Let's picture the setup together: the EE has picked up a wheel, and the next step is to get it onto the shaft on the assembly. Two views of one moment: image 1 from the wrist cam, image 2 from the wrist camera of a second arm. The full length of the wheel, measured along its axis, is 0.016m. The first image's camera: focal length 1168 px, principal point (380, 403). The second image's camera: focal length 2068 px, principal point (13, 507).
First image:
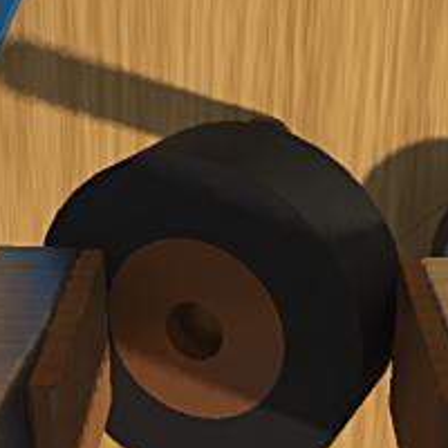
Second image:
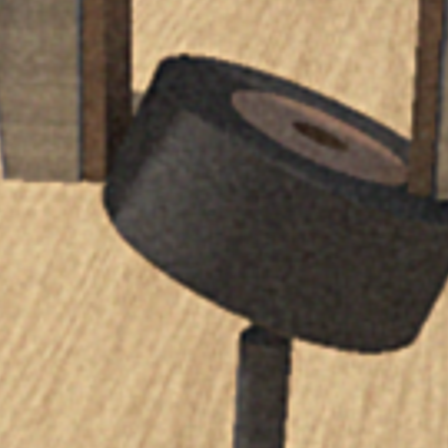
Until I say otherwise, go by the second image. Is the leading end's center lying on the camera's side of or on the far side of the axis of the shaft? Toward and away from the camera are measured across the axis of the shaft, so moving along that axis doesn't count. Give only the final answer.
Camera's side
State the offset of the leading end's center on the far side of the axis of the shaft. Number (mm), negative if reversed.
-2.0
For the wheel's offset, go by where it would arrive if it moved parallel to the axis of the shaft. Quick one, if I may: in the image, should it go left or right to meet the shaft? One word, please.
right
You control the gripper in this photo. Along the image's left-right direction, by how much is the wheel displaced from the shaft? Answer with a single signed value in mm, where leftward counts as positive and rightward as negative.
+1.4 mm
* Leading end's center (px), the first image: (253, 280)
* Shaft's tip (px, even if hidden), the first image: (246, 276)
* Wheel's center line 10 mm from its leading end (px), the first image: (217, 311)
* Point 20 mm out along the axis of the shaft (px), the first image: (237, 331)
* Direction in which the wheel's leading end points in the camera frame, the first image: [0.31, -0.43, 0.85]
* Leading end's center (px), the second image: (257, 266)
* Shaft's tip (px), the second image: (266, 329)
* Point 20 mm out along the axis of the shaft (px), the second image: (277, 157)
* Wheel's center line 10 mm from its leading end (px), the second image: (297, 185)
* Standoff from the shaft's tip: 8.3 mm
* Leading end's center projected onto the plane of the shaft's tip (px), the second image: (253, 335)
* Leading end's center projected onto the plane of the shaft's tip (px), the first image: (256, 260)
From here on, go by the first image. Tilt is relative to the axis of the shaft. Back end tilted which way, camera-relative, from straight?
Away from the camera.
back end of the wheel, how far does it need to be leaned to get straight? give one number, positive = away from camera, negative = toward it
-7°
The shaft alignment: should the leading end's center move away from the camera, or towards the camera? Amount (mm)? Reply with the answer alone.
2.3 mm away
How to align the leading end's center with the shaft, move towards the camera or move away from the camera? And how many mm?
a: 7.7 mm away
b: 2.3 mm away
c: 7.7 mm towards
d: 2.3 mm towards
b
